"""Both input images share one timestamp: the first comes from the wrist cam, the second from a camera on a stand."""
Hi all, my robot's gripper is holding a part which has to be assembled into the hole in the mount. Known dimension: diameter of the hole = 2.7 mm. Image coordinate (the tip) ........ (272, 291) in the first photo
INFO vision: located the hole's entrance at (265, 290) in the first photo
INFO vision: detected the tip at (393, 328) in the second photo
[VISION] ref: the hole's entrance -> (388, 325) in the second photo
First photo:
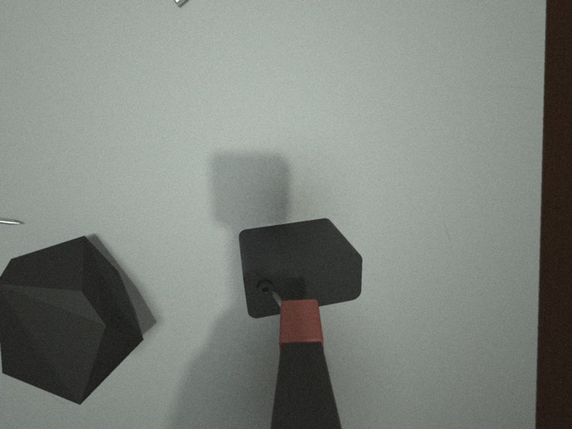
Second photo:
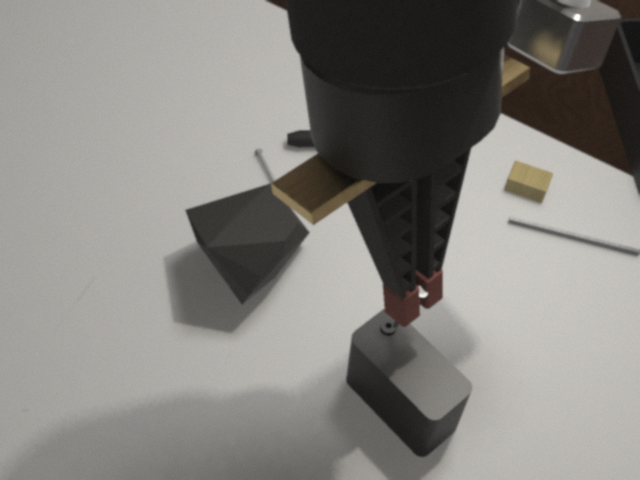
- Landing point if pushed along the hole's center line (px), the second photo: (392, 329)
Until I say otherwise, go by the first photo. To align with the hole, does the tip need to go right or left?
Left
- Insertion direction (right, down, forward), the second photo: [-0.03, 0.56, 0.83]
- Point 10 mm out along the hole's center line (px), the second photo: (390, 314)
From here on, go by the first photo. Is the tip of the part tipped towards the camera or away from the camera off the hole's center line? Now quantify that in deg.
Away, 3°
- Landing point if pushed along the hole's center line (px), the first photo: (271, 289)
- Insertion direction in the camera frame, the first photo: [-0.20, -0.35, 0.91]
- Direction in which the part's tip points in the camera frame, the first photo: [-0.39, -0.25, 0.88]
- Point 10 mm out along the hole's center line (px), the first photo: (268, 304)
